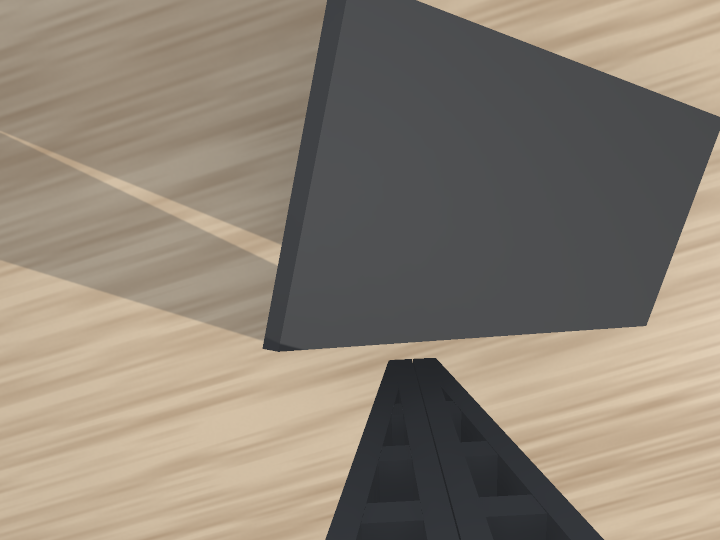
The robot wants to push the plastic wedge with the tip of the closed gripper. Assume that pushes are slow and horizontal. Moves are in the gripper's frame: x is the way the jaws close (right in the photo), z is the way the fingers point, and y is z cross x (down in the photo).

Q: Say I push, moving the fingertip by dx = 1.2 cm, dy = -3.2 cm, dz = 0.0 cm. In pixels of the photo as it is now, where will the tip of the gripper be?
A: [478, 223]

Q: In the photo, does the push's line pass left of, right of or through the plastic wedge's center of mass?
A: Right of it

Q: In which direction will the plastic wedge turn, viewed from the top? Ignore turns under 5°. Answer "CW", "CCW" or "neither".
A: CCW

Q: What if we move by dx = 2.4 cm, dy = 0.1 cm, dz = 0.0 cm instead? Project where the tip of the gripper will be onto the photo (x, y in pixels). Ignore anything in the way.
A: [534, 391]

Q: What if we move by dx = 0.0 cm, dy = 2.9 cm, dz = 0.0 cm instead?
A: [415, 519]

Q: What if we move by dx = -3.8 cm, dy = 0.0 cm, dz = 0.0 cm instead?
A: [217, 401]

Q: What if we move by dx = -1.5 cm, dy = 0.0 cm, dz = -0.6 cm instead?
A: [332, 410]

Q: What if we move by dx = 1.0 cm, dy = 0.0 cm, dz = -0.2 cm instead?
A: [464, 394]

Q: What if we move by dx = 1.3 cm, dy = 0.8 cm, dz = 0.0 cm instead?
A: [480, 422]
